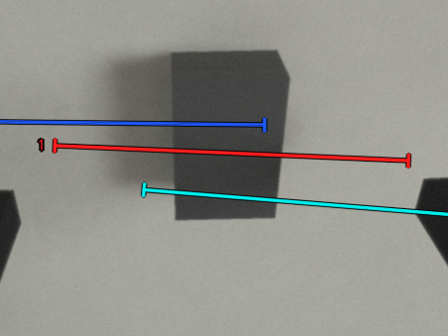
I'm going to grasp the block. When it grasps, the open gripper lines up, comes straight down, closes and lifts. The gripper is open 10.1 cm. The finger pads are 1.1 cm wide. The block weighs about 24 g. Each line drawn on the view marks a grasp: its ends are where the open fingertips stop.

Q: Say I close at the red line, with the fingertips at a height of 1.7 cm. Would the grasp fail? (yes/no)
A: no
